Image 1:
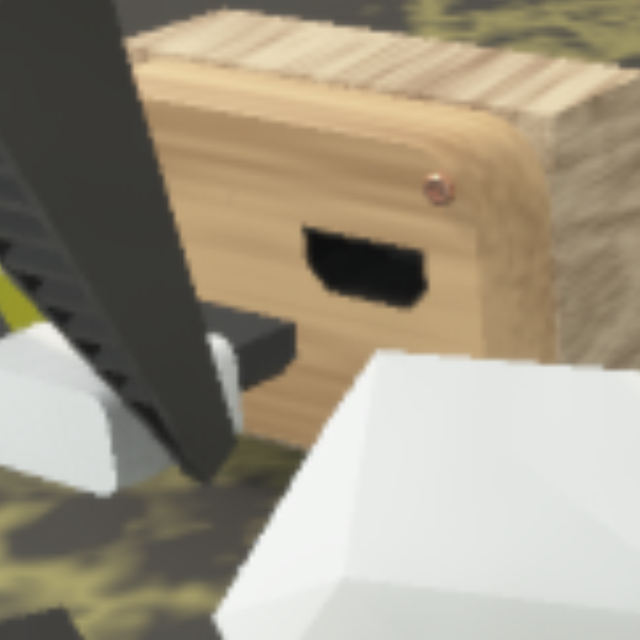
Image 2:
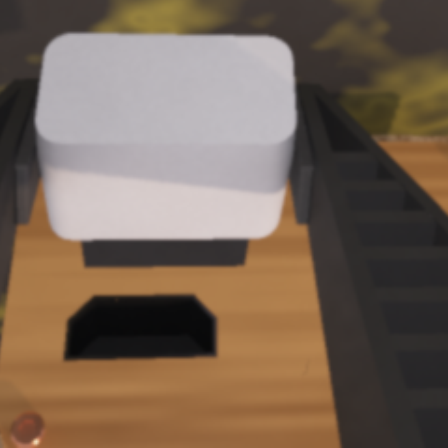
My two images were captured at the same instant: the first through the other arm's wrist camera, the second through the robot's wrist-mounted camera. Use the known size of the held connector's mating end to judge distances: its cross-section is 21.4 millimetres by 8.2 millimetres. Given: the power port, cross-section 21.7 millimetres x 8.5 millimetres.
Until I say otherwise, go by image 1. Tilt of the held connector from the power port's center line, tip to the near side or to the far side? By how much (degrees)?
Far side, 2°
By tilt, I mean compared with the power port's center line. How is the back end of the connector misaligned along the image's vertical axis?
Tilted up
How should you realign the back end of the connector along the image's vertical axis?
Tilt it down
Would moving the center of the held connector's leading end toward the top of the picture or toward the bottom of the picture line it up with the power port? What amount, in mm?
Up, 0.5 mm
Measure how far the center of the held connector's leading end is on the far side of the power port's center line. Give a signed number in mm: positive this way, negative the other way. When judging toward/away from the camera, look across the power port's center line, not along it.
3.8
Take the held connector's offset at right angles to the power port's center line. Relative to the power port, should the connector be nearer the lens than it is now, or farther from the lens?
Nearer
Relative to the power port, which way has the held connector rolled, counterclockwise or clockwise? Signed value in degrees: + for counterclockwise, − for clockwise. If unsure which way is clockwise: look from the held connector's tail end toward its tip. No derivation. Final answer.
0
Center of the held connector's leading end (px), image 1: (239, 335)
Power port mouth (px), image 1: (365, 269)
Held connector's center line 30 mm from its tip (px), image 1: (85, 403)
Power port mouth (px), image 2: (142, 326)
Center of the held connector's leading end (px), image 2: (166, 238)
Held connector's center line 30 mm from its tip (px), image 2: (168, 130)
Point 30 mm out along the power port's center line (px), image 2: (142, 238)
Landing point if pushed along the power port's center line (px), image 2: (163, 311)
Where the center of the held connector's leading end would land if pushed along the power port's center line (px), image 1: (350, 281)
